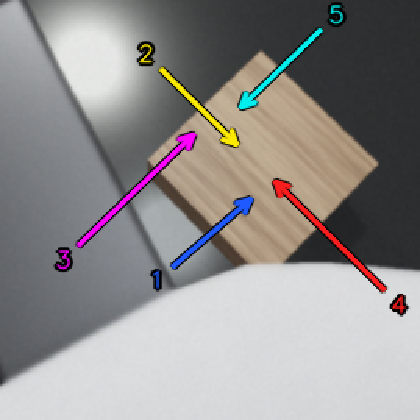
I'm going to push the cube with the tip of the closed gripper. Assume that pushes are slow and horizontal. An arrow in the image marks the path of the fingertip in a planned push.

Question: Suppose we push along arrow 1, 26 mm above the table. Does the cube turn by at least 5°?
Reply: Yes.
